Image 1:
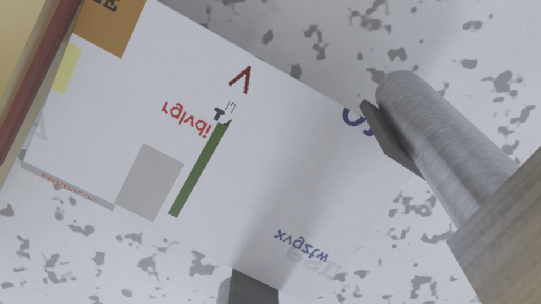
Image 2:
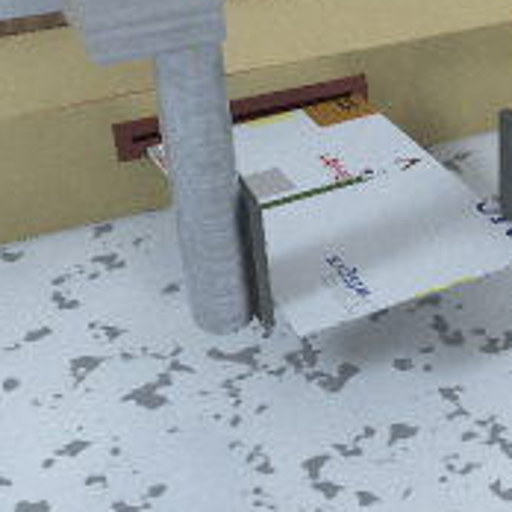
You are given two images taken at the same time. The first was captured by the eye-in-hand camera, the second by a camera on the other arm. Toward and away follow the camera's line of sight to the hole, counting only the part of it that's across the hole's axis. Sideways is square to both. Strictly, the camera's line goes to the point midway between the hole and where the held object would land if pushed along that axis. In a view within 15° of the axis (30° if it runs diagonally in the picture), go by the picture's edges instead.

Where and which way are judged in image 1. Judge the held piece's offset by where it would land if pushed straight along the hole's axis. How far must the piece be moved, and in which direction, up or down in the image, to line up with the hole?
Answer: 1.0 mm down

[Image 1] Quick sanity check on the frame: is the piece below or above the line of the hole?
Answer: Above

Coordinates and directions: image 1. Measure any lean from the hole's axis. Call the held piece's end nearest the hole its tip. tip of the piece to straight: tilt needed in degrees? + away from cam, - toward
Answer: -4°

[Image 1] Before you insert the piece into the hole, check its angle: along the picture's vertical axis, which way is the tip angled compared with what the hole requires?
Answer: Down

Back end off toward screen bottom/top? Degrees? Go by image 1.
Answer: Toward screen top, 3°

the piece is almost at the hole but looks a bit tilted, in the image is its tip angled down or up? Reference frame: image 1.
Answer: its tip is angled down.
